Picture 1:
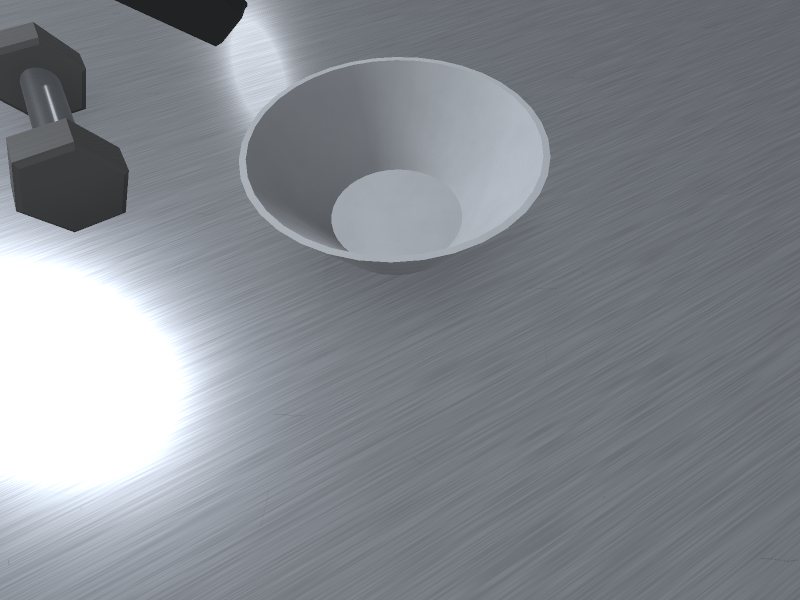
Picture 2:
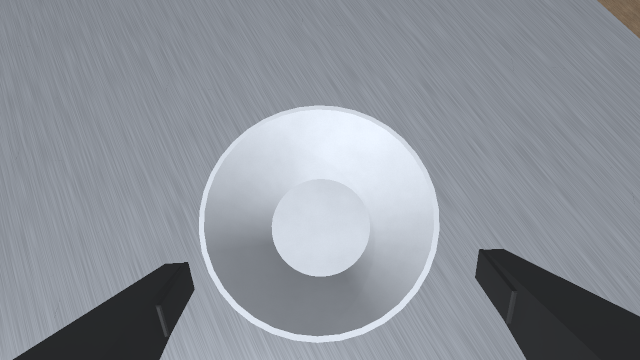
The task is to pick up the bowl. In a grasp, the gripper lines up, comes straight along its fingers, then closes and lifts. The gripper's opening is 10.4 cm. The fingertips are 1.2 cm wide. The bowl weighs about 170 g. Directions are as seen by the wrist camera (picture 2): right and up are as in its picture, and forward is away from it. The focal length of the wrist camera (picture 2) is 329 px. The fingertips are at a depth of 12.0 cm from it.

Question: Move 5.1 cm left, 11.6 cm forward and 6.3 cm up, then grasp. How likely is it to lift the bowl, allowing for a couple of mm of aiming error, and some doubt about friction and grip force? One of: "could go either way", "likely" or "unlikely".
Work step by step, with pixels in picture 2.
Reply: Open fingertips: [184, 141] and [327, 134]
Their height above the table: 6.0 cm
Way in: clear.
The fingers overlap it by 0.2 cm from their tips.
They meet a corner or a slope.
That's too steep for friction to hold.
Answer: unlikely

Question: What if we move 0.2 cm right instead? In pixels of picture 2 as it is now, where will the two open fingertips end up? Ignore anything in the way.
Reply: [198, 275] and [483, 263]

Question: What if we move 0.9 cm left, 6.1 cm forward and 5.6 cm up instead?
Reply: [218, 143] and [407, 133]

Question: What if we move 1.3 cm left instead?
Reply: [156, 275] and [439, 263]

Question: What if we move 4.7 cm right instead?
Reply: [318, 275] and [606, 263]

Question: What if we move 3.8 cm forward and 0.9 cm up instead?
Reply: [222, 235] and [438, 225]

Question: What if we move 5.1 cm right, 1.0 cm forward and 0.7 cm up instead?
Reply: [329, 250] and [594, 238]
